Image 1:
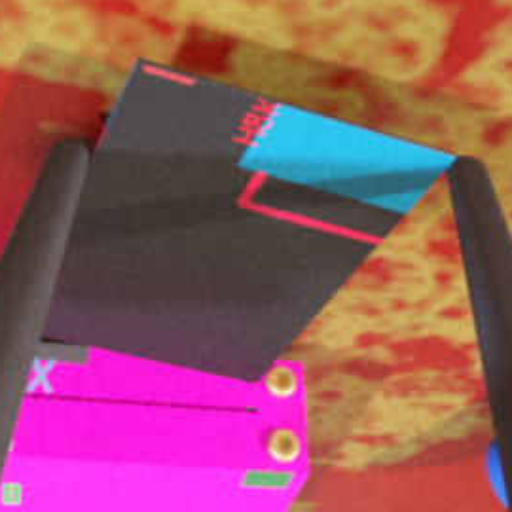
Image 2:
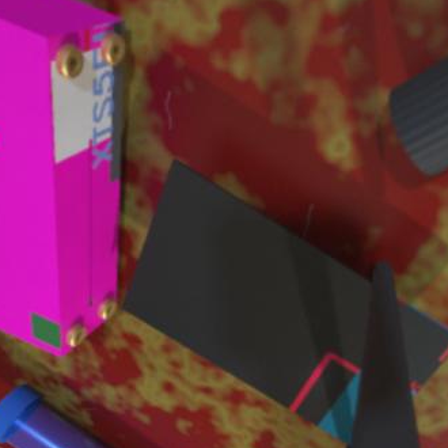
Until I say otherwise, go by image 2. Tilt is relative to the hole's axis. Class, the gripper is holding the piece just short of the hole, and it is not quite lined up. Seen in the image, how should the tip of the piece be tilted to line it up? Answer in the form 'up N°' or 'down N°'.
down 8°

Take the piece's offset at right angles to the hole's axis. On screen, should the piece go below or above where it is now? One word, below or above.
below

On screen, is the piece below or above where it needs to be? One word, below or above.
above

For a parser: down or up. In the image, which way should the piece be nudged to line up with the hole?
down

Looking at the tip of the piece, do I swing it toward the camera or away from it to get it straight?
Away

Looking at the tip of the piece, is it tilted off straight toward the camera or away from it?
Toward

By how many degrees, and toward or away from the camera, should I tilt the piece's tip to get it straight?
8 degrees, away from the camera.

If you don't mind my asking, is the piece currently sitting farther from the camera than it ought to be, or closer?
farther

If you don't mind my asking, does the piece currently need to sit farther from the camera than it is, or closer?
closer

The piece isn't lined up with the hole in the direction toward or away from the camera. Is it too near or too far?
Too far
